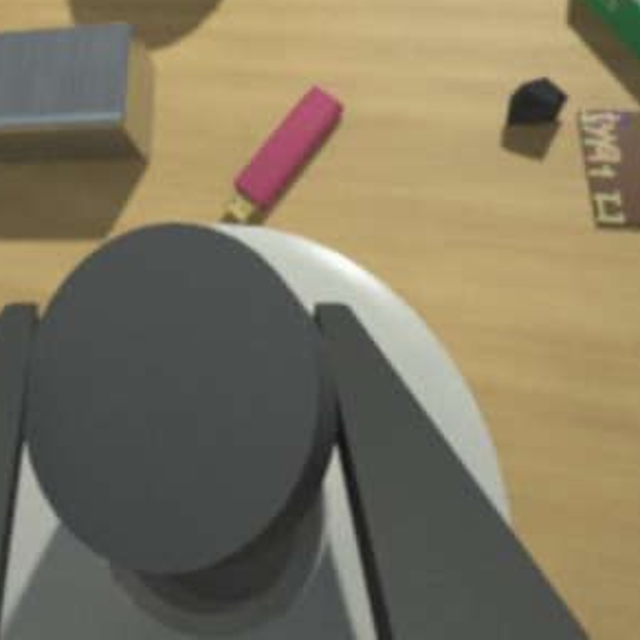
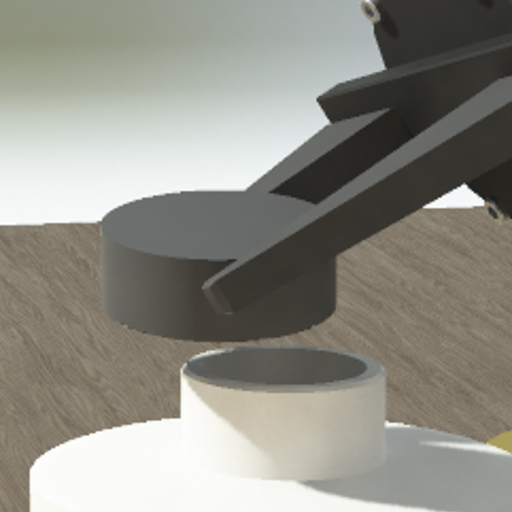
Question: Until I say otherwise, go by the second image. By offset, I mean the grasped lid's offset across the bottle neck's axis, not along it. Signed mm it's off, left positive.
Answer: 10 mm
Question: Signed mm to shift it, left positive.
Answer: -10 mm
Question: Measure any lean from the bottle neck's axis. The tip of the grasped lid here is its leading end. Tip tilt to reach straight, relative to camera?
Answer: 7.3° toward the camera.
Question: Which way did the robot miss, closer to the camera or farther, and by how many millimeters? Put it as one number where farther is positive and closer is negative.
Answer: -3 mm
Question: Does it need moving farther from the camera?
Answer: Yes.
